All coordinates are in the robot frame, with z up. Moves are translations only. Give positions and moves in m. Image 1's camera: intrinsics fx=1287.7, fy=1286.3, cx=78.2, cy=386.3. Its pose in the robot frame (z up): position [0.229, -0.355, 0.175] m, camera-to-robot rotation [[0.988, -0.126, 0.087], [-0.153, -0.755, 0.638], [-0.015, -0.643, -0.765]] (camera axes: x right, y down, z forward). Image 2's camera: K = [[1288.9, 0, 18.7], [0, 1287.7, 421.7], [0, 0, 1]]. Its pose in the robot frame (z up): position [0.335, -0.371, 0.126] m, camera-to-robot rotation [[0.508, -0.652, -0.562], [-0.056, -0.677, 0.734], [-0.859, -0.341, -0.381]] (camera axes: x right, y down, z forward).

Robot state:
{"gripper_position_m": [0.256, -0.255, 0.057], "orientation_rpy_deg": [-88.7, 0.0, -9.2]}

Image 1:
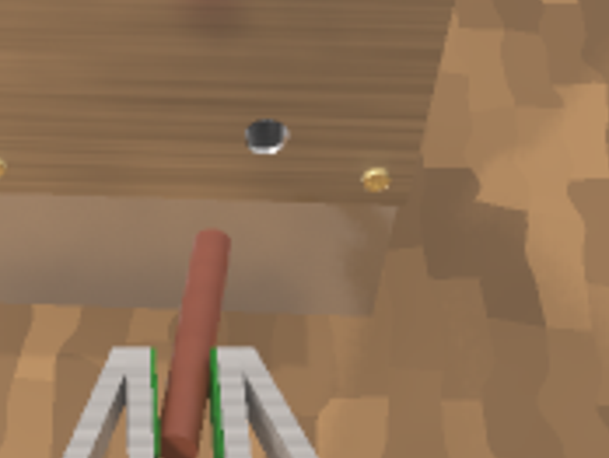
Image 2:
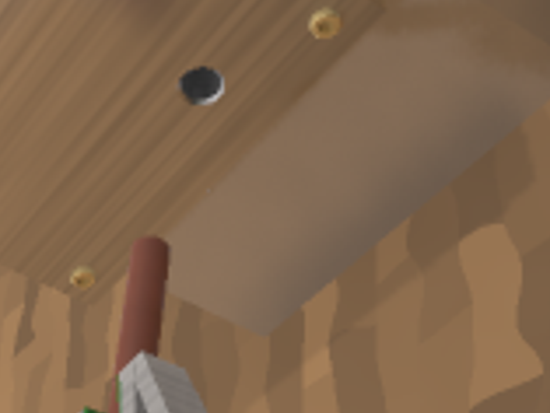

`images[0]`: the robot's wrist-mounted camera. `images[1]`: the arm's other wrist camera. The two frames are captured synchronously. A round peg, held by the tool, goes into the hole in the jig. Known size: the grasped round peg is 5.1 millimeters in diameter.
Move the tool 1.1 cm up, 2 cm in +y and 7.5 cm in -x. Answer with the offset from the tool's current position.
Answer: [-0.075, 0.020, 0.011]
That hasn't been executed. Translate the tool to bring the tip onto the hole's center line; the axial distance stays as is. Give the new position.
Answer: [0.264, -0.257, 0.054]
